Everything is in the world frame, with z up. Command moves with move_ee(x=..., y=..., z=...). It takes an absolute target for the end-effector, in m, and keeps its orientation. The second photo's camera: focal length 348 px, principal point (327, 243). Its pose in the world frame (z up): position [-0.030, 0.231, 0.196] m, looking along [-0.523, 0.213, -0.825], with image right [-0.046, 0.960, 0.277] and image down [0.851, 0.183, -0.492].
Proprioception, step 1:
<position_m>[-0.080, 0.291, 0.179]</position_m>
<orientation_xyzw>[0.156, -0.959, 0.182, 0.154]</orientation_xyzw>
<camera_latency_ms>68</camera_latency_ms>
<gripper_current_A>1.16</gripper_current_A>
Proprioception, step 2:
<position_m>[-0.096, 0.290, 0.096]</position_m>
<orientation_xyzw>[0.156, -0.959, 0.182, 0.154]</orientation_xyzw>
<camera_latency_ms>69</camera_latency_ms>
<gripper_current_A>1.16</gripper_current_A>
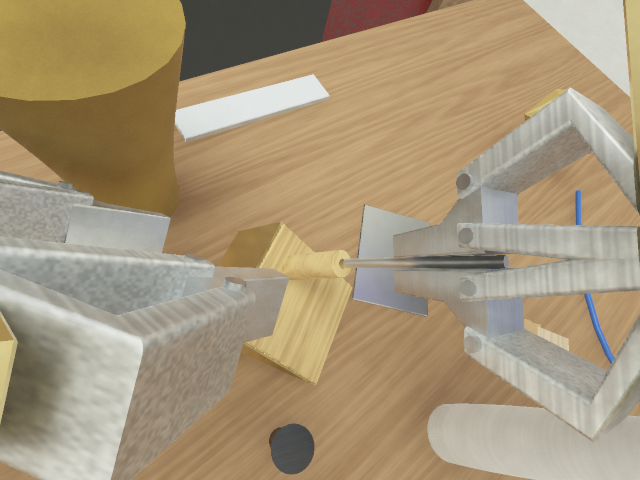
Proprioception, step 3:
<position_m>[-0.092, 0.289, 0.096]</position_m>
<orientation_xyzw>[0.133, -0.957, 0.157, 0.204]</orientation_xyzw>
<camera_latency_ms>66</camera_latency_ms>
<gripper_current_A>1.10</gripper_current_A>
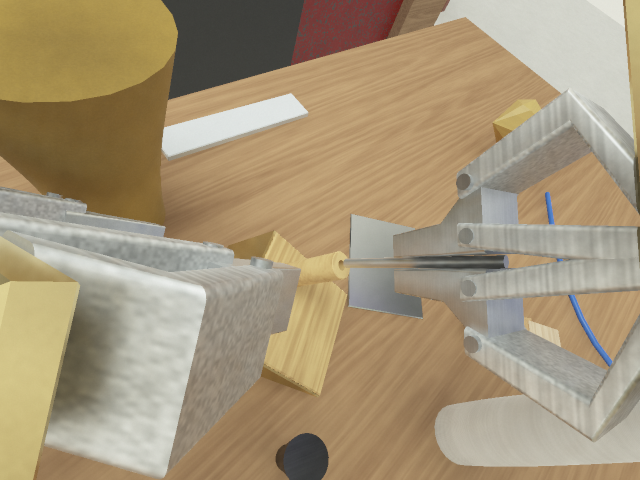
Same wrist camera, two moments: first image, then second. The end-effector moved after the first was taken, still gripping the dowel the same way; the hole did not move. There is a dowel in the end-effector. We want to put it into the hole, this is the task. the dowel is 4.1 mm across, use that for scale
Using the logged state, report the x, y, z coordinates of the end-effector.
[-0.092, 0.289, 0.096]
